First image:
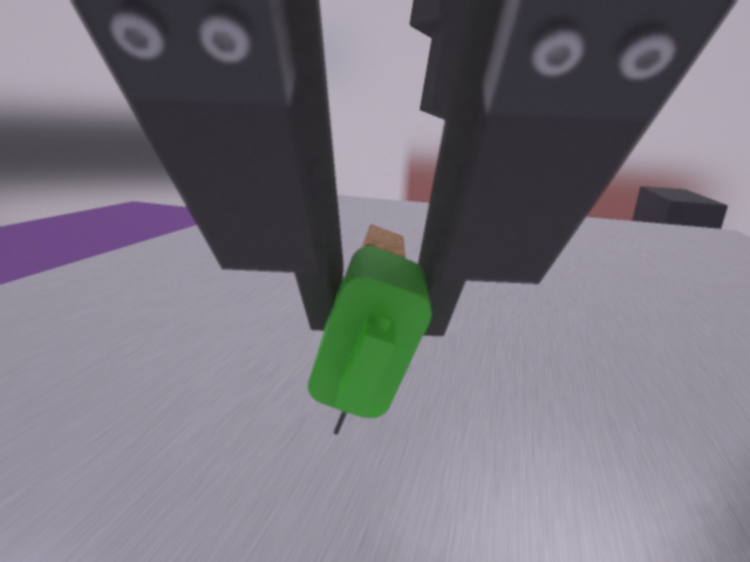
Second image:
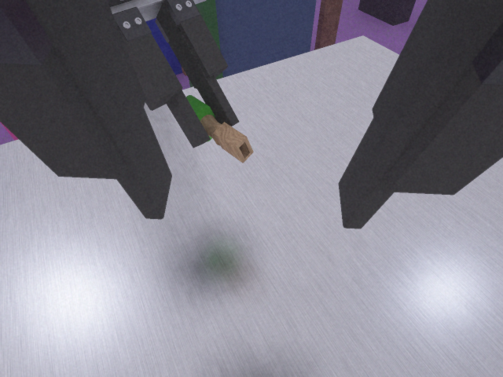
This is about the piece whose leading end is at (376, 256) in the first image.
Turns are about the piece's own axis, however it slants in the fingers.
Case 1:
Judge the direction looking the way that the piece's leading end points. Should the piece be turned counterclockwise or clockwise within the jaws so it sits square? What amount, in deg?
Counterclockwise, 18°

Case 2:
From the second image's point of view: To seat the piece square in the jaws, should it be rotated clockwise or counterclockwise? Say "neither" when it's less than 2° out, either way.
Clockwise
